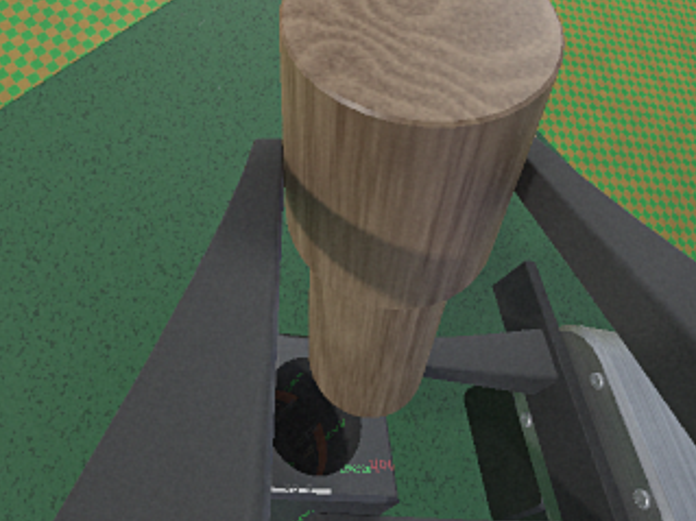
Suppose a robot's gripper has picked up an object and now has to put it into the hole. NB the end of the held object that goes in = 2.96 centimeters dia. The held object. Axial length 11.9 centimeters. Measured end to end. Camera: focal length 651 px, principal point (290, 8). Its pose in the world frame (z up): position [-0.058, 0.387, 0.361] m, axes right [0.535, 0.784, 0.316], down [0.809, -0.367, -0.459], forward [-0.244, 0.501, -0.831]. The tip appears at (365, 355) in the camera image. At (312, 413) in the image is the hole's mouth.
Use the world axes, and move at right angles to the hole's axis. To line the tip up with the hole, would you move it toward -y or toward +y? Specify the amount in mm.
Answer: 5.0 mm -y
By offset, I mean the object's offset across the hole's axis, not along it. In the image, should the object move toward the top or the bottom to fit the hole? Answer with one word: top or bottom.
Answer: bottom
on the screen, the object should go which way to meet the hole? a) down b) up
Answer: a
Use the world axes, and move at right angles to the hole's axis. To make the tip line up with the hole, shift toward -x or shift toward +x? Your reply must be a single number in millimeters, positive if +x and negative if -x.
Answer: 0.9
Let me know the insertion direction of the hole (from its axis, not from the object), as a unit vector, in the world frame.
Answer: [0.26, -0.24, -0.94]
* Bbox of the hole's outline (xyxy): [262, 357, 361, 476]
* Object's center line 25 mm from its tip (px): (371, 313)
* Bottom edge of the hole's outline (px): (314, 476)
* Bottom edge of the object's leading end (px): (369, 411)
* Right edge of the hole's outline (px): (361, 419)
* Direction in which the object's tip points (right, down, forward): [0.01, 0.75, 0.66]
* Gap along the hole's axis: 29.6 mm
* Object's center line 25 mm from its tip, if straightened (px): (408, 312)
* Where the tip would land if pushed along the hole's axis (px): (322, 398)
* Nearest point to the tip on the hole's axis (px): (355, 371)
